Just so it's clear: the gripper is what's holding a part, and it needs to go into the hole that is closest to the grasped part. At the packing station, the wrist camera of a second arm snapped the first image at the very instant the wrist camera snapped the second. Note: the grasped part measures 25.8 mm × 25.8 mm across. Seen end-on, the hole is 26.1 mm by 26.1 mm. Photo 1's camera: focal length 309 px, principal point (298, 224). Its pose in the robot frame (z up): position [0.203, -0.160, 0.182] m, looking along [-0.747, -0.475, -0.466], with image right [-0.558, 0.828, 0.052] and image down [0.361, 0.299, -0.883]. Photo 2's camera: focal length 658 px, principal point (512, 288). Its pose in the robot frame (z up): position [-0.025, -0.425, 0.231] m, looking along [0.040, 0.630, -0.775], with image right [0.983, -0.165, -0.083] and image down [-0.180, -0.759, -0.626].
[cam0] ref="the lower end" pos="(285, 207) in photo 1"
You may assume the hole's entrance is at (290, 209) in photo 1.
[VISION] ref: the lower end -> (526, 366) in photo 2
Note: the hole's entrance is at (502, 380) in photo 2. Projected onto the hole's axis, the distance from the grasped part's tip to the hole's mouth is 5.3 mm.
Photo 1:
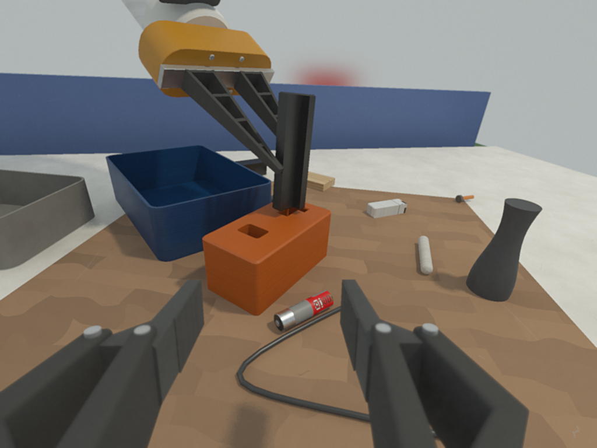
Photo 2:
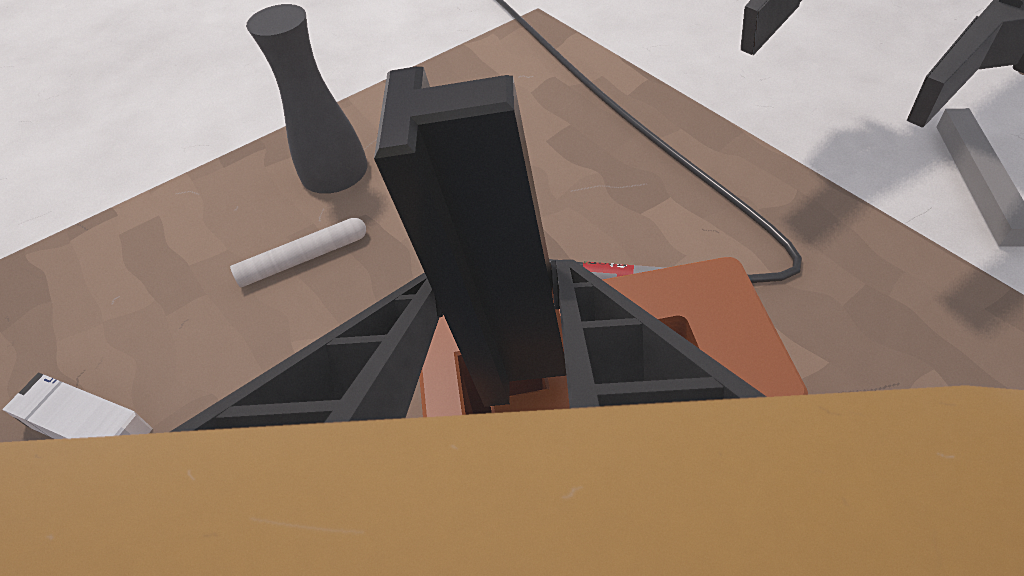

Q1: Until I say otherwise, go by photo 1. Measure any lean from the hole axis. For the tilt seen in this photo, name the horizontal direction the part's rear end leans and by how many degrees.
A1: Right, 2°

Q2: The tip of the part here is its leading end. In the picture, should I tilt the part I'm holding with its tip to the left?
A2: No

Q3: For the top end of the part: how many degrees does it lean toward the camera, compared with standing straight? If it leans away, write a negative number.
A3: -5°

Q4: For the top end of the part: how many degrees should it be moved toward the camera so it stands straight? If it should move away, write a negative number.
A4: +5°

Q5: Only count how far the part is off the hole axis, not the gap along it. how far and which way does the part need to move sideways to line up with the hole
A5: 5 mm right

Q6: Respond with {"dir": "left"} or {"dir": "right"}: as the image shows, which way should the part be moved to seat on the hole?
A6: {"dir": "right"}

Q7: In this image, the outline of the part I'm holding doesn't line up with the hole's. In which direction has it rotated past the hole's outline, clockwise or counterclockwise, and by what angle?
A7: Clockwise, 9°.

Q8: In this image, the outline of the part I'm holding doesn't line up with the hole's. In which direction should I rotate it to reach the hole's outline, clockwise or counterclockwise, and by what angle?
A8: Counterclockwise, 9°.

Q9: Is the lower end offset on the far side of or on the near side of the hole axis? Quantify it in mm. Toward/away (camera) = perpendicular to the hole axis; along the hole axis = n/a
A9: 7 mm to the near side

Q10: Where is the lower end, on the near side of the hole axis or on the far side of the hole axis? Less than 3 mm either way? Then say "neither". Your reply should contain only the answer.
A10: near side
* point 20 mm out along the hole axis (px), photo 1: (291, 190)
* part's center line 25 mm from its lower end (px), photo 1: (287, 182)
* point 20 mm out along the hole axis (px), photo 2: (496, 344)
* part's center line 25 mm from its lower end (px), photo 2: (512, 322)
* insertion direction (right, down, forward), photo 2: [0.08, 0.63, 0.78]
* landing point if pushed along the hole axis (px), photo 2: (527, 375)
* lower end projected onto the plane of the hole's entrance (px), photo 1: (285, 212)
